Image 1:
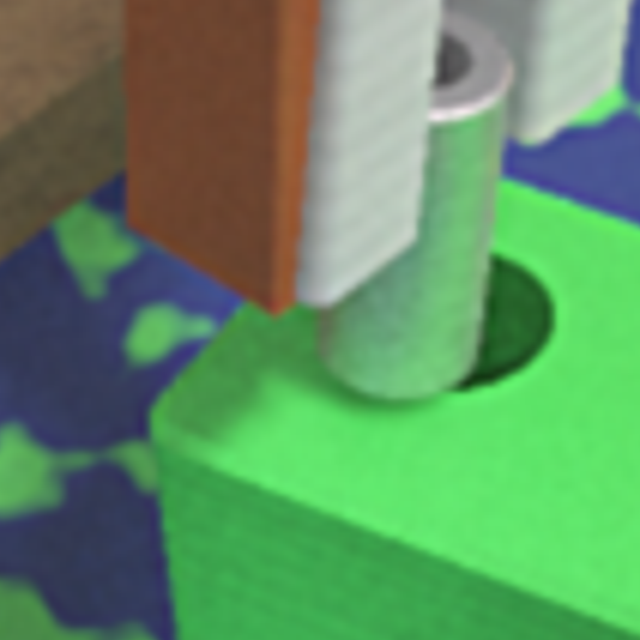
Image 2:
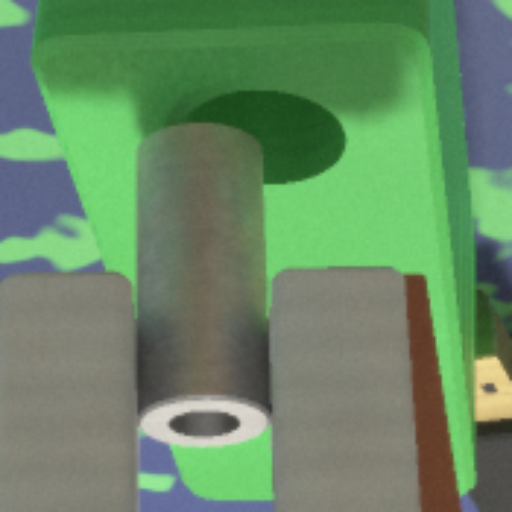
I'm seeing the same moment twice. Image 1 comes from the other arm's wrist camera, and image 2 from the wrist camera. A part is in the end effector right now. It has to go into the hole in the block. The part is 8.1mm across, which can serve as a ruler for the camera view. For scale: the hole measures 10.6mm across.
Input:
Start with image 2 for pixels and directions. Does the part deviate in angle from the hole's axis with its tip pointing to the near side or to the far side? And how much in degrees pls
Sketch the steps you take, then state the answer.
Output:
If it were straight, the part would be seen about 56° from end-on
It's seen about 61° from end-on
Its rear end leans 61 - 56 = 5° to the far side, so its tip points to the near side
=> near side, 5°

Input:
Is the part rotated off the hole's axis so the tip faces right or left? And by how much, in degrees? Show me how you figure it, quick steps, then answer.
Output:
Tip at [199, 154]
10 mm back along its center line: [201, 296]
If it were straight, that would be at [187, 288]
The difference has a component of 14.6 px right
At about 16.21 px/mm, that's 14.6 / 16.21 = 0.9 mm
Its rear end leans asin(0.9 / 10) = 5° that way, so its tip points left
=> left, 5°

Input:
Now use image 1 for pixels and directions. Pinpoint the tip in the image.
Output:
[397, 340]

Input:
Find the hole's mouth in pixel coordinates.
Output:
[452, 319]

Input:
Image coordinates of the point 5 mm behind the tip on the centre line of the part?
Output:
[404, 267]

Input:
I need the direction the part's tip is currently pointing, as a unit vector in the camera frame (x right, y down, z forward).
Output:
[-0.12, 0.76, 0.64]

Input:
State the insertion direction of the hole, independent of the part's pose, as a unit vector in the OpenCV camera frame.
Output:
[0.01, 0.76, 0.65]

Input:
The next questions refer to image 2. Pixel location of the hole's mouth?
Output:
[264, 138]

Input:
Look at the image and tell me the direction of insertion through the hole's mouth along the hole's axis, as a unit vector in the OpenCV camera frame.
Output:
[0.08, -0.83, 0.55]

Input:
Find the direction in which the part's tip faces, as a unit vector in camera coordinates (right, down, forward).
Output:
[-0.01, -0.88, 0.47]

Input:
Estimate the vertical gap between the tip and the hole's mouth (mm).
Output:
1.6 mm

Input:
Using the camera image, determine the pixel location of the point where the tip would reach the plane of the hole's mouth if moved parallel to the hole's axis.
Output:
[200, 134]

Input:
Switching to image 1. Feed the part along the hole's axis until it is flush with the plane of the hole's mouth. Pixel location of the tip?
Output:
[398, 363]
